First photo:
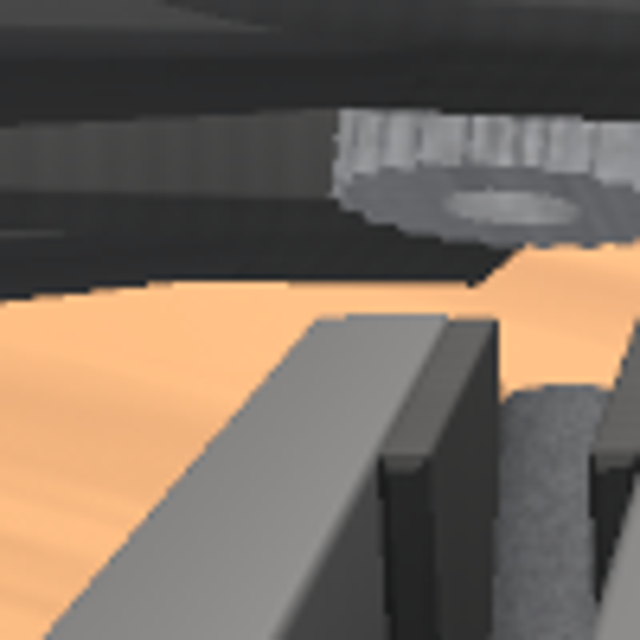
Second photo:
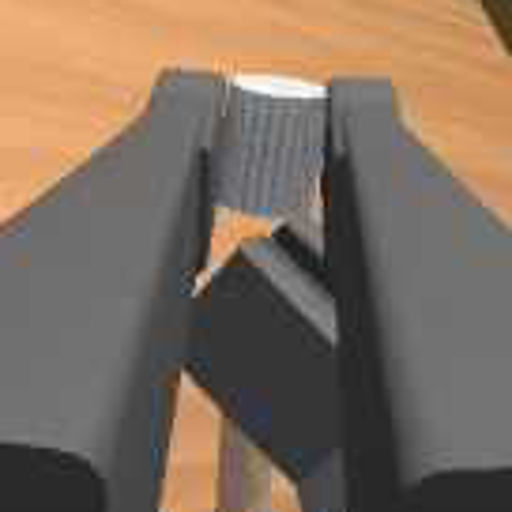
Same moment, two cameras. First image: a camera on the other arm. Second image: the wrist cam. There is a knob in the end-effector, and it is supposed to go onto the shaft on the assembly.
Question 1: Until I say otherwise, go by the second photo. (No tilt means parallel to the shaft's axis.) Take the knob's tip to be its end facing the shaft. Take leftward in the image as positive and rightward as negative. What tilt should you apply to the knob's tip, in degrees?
-5°

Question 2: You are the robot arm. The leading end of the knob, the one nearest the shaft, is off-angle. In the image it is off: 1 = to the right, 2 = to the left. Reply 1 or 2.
2

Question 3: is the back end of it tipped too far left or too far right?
right

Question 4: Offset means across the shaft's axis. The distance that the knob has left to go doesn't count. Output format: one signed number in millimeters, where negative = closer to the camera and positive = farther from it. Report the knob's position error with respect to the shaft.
-3.2

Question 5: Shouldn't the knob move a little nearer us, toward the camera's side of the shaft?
No
